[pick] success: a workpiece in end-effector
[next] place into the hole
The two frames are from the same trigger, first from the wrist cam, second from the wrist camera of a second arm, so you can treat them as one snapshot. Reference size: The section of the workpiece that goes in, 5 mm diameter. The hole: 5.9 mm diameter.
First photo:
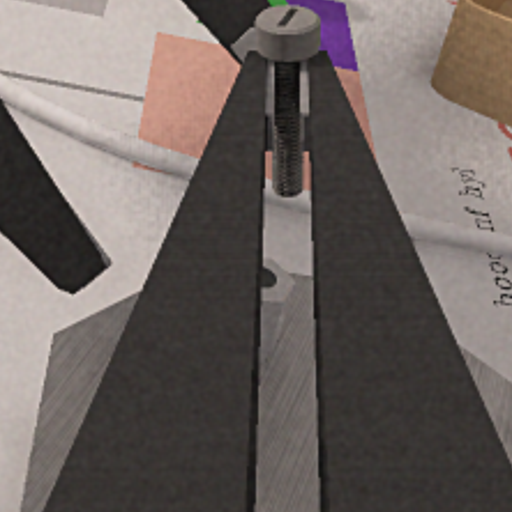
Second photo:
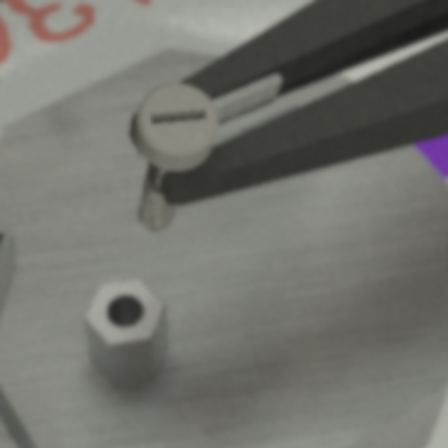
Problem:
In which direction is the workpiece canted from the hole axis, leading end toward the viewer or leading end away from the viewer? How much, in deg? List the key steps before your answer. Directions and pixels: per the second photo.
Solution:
Leading end at (155, 216)
30 mm back along its center line: (178, 117)
If it were straight, that would be at (147, 73)
The difference has a component of 41.2 px toward the viewer
At about 6.53 px/mm, that's 41.2 / 6.53 = 6.3 mm
Its upper end leans asin(6.3 / 30) = 12° that way, so its leading end points away from the viewer
Answer: away, 12°
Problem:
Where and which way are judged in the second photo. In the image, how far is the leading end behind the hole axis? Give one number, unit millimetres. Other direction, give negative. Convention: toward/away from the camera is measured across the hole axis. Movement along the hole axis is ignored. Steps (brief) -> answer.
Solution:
The second photo: leading end at (155, 216), hole at (125, 311)
The first photo: leading end at (287, 189), hole at (260, 276)
Let g be the gap along the axis, d the offset away from the second photo's camera, and s the offset to the right in the second photo
s ≈ 5.5 mm
In the second photo it looks 12.5 mm out along the axis: 0.5 g + 0.86 d - 0.03 s = 12.5
In the first photo it looks 14.0 mm out along the axis: 0.79 g - 0.15 d - 0.59 s = 14.0
Solving: g = 22.2 mm, d = 1.8 mm
Answer: 1.8
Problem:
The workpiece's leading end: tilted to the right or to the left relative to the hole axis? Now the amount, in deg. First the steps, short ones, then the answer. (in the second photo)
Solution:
Leading end at (155, 216)
30 mm back along its center line: (178, 117)
If it were straight, that would be at (147, 73)
The difference has a component of 26.3 px to the right
At about 8.53 px/mm, that's 26.3 / 8.53 = 3.1 mm
Its upper end leans asin(3.1 / 30) = 6° that way, so its leading end points to the left
Answer: left, 6°
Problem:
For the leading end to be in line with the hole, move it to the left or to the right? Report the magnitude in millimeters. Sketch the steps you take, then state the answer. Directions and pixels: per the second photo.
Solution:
Leading end at (155, 216), hole at (125, 311)
Gap along the axis ≈ 22.1 mm
Pushed straight in, it lands at (160, 297)
Its miss has a component of 36.2 px to the right
Scale that way ≈ 6.59 px/mm
Offset = 36.2 / 6.59 = 5.5 mm
Answer: left, 5.5 mm
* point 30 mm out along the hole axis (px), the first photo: (302, 128)
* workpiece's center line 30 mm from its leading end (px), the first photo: (287, 17)
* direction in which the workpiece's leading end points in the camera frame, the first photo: [0.00, 0.91, 0.40]
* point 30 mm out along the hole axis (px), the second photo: (113, 196)
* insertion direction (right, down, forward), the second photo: [-0.02, 0.60, 0.80]
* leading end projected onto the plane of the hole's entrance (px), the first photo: (256, 298)
